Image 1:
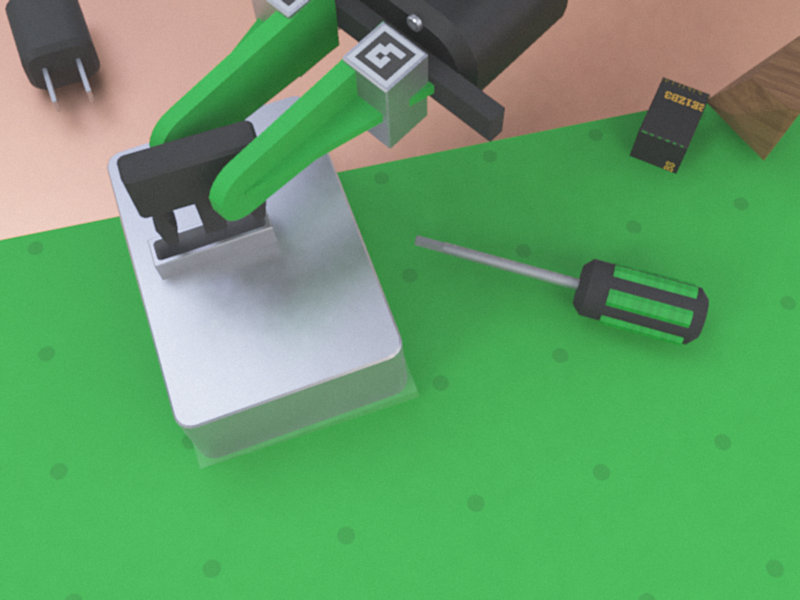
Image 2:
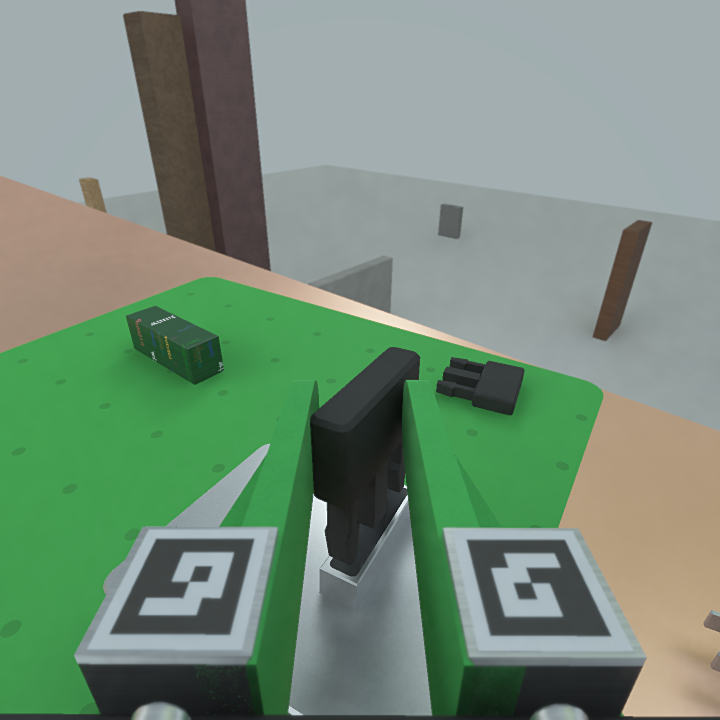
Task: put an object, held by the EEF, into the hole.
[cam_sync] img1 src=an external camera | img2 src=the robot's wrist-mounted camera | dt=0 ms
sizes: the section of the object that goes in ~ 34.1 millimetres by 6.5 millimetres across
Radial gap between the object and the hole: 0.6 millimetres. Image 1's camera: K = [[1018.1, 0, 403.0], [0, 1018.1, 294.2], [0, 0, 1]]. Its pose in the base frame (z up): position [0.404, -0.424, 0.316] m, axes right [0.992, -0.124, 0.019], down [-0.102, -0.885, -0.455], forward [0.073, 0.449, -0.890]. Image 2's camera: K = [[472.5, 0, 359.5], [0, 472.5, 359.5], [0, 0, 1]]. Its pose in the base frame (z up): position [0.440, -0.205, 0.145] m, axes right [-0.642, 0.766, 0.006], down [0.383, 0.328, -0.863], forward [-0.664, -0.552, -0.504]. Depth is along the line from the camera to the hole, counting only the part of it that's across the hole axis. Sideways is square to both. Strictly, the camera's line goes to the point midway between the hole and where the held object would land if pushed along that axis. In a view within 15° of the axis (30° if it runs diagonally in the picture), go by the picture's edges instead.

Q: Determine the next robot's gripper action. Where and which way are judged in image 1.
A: Move the object 0.3 cm to the left. Then guide it straight in.
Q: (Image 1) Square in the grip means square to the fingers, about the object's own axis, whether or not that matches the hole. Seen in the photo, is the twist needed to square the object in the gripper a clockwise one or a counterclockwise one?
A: It's a counterclockwise twist.
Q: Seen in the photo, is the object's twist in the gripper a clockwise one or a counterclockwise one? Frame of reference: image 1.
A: It's a clockwise twist.
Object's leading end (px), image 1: (215, 222)
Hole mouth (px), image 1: (209, 233)
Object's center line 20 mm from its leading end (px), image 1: (202, 189)
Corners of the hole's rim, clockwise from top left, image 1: (152, 241), (260, 205), (267, 225), (157, 262)
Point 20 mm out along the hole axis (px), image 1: (194, 200)
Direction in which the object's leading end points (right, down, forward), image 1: [0.02, 0.41, 0.91]
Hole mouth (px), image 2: (373, 523)
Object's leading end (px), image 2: (369, 517)
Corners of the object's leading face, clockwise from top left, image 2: (384, 478), (404, 485), (351, 566), (327, 555)
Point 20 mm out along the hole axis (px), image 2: (377, 464)
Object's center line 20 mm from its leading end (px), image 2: (370, 456)
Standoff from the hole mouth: 0.5 cm
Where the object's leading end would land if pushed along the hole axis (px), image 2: (368, 531)
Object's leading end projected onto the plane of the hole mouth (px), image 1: (218, 230)
